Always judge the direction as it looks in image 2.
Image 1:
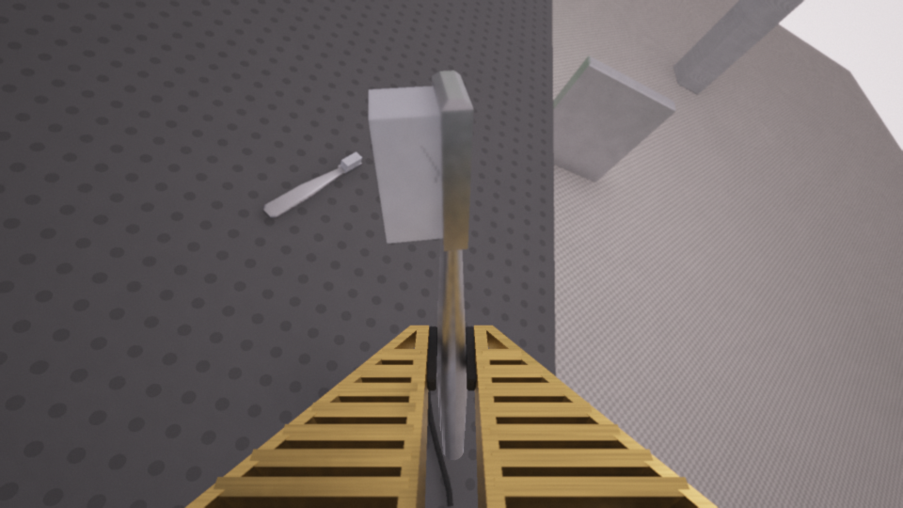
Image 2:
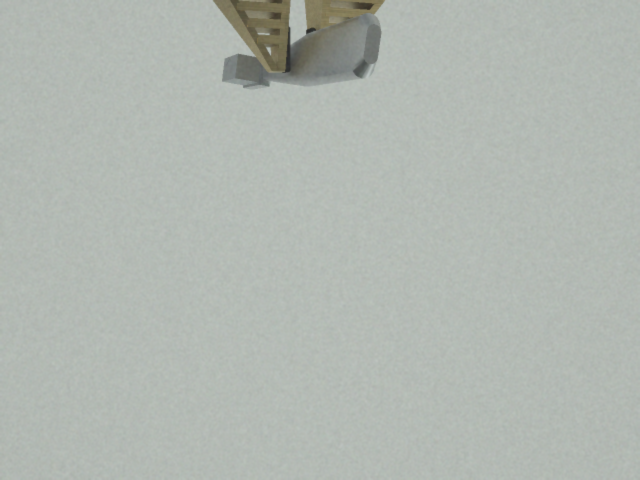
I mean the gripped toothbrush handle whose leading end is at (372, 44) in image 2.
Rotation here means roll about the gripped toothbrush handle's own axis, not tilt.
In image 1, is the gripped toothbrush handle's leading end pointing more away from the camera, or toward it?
Away

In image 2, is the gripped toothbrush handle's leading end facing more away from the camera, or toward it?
Toward

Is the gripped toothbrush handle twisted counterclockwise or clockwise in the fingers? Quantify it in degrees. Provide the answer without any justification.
Clockwise, 8°
